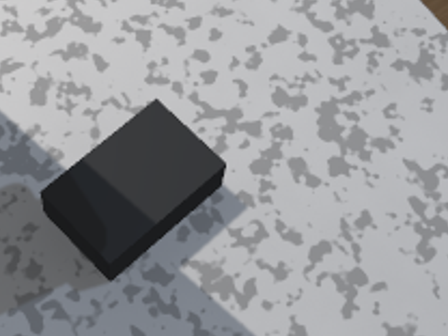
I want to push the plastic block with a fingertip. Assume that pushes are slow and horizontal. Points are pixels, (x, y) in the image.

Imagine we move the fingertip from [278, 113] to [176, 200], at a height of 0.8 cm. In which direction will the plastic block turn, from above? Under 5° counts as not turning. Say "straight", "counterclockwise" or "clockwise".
clockwise
